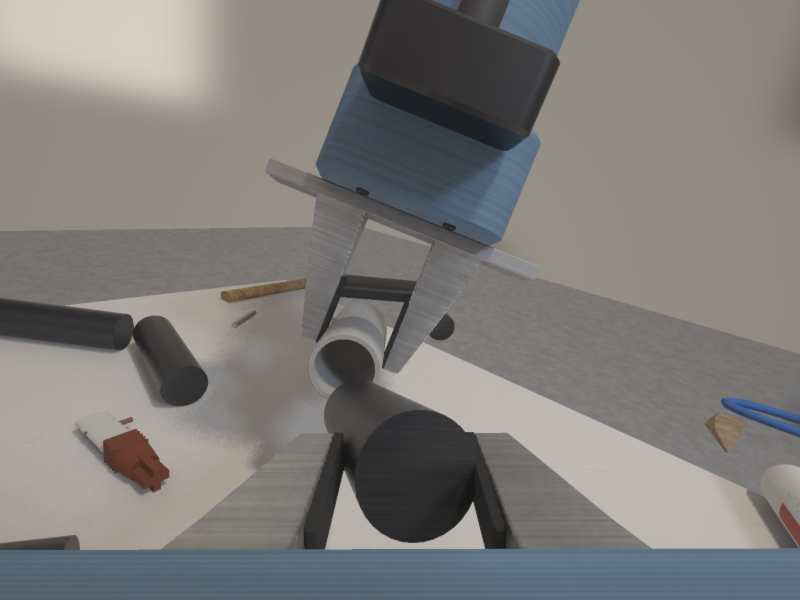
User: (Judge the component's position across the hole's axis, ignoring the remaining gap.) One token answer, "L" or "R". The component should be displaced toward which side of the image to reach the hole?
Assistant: L
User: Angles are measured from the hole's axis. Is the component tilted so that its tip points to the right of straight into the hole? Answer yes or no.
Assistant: no
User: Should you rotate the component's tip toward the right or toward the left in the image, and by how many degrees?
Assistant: Toward the right, 8.6°
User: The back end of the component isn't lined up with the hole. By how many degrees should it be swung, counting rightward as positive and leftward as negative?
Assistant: -8.6°
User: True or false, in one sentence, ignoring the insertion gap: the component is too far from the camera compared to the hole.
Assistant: True, it is too far from the camera.
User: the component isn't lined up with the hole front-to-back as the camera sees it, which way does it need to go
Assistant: forward, toward the camera
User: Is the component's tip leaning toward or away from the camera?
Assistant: It's leaning away from the camera.
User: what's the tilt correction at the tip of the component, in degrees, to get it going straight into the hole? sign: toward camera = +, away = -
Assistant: +18.4°
